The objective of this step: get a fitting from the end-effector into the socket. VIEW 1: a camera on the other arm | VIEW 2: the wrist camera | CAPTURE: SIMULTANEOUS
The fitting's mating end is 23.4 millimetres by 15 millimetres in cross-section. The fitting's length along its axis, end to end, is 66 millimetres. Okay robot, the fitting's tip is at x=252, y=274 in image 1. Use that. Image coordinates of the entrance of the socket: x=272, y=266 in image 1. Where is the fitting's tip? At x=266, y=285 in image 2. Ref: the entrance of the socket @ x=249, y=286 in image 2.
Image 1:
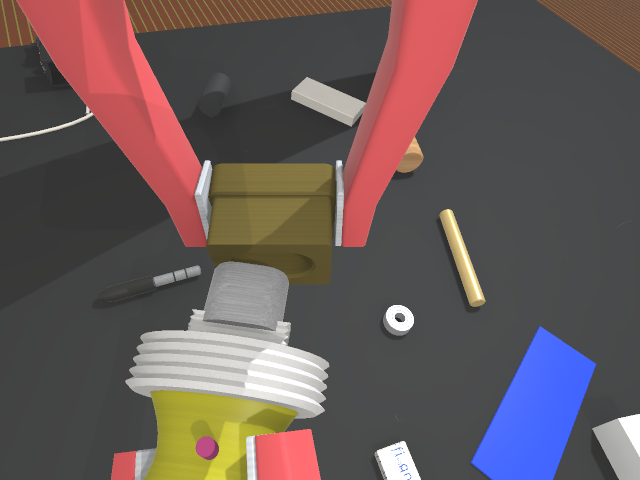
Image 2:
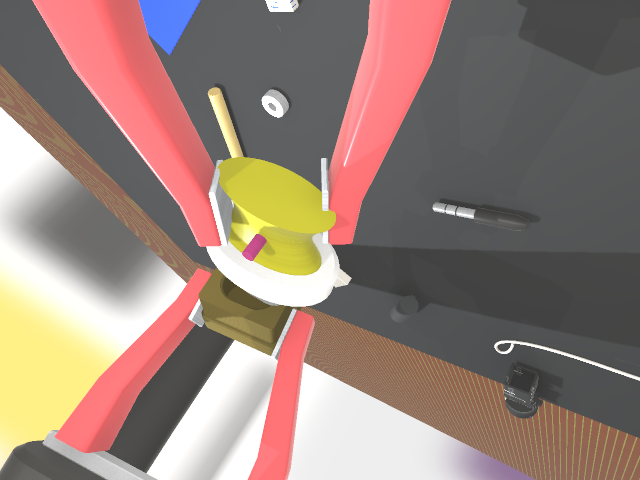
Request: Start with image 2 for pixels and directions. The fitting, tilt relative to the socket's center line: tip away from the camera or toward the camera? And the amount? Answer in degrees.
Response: away, 5°
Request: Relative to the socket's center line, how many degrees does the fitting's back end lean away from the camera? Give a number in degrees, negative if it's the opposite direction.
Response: -5
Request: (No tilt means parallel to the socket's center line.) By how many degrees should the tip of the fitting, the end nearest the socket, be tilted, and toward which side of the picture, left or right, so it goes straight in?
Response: 4° to the right
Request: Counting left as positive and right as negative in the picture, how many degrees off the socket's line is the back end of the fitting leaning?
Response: -4°
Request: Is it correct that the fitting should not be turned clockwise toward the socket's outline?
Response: Yes
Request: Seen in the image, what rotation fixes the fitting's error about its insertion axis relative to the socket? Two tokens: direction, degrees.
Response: anticlockwise 5
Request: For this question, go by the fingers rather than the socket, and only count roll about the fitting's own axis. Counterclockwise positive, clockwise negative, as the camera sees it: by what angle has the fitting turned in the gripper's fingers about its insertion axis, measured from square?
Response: -29°
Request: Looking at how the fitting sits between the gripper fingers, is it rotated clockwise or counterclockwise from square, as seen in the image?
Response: Clockwise
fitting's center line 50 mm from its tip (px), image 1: x=214, y=451
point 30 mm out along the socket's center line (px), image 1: x=267, y=364
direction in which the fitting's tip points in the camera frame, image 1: [0.11, -0.85, 0.52]
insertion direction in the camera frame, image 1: [0.00, -0.87, 0.50]
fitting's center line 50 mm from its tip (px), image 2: x=272, y=223
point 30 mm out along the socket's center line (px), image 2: x=243, y=248
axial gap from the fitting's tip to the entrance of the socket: 1.4 mm
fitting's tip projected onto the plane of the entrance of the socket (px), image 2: x=266, y=287
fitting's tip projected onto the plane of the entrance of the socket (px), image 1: x=252, y=270
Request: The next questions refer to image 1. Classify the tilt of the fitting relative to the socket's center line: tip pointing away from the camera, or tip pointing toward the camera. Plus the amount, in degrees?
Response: away, 1°
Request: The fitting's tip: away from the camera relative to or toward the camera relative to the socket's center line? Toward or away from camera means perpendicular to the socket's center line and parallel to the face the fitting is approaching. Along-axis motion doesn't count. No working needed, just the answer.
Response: away
